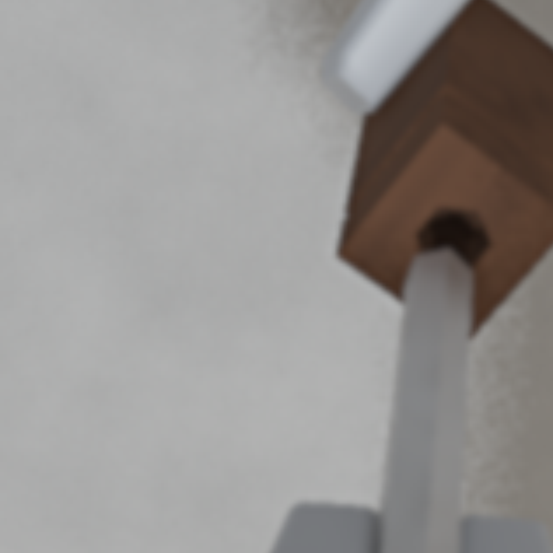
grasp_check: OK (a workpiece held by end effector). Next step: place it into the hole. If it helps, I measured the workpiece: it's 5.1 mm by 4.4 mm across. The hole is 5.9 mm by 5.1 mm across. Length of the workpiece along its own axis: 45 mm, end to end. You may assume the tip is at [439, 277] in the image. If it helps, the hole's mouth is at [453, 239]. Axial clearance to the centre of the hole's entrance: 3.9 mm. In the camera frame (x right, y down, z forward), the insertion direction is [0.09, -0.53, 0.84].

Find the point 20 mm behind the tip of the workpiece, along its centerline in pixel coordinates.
[428, 406]
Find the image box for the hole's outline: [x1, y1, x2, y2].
[416, 206, 490, 272]
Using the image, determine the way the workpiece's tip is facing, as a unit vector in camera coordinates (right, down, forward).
[0.09, -0.53, 0.84]
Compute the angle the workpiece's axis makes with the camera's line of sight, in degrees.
25 deg
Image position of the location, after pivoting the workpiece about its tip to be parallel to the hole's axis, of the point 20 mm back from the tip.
[428, 406]
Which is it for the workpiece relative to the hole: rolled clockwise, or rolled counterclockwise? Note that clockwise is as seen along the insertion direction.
counterclockwise
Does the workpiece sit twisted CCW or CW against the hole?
It sits twisted 21° CCW.
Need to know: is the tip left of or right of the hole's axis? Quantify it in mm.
left, 0.9 mm
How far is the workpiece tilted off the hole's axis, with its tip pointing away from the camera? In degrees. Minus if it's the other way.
0
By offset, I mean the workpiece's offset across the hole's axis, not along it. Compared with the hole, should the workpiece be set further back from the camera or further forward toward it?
Further forward
